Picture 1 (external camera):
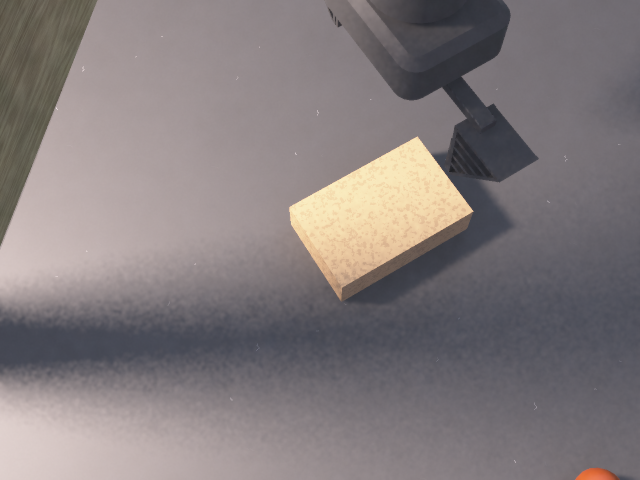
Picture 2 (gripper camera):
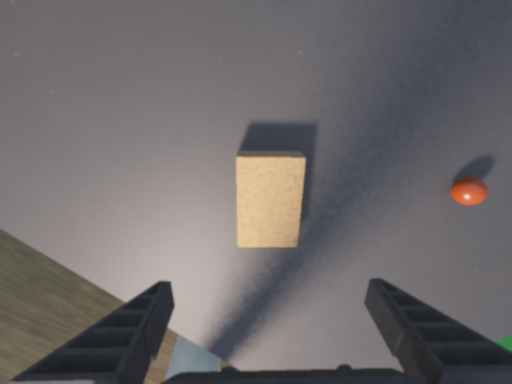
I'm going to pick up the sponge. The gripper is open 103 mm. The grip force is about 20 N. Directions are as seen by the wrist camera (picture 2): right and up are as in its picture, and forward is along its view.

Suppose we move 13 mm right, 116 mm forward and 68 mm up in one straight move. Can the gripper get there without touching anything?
Yes

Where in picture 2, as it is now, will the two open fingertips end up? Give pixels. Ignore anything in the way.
(225, 178) and (325, 177)

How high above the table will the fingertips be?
26 mm

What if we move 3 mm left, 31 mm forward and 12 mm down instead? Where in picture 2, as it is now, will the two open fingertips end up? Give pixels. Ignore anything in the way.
(185, 292) and (340, 290)

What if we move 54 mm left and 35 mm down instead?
(72, 359) and (266, 355)

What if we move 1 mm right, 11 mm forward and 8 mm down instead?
(181, 298) and (358, 295)

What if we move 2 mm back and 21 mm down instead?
(172, 335) and (368, 332)

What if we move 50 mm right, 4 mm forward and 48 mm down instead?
(266, 379) and (452, 375)

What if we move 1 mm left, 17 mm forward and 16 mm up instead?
(181, 255) and (350, 253)

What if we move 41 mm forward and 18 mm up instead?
(193, 242) and (339, 241)

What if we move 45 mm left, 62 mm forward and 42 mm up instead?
(144, 206) and (273, 205)
